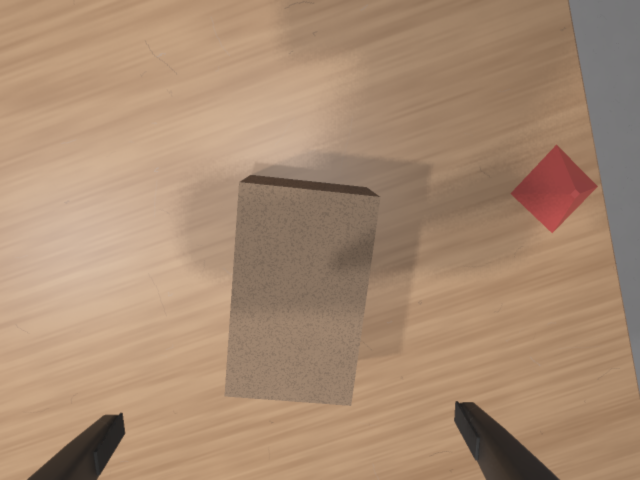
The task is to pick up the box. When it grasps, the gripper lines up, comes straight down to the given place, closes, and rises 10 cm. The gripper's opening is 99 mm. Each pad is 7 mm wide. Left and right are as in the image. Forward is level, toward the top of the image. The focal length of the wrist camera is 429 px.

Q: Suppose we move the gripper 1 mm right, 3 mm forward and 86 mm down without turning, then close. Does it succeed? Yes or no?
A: No
